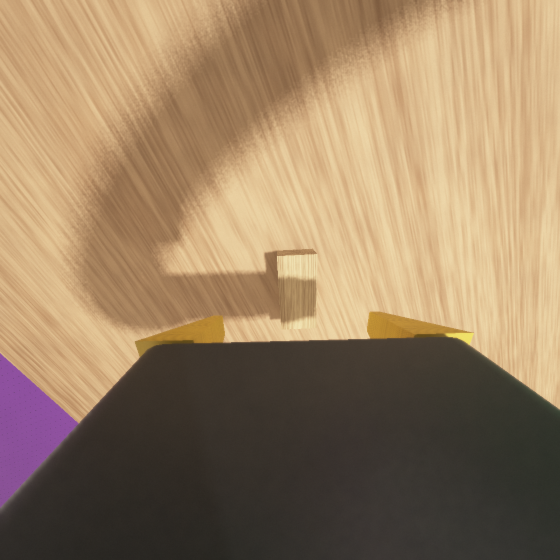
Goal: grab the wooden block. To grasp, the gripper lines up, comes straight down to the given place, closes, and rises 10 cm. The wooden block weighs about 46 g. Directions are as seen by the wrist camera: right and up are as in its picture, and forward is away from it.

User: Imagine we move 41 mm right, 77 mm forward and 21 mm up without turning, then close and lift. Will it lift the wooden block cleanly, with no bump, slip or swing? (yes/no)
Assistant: no
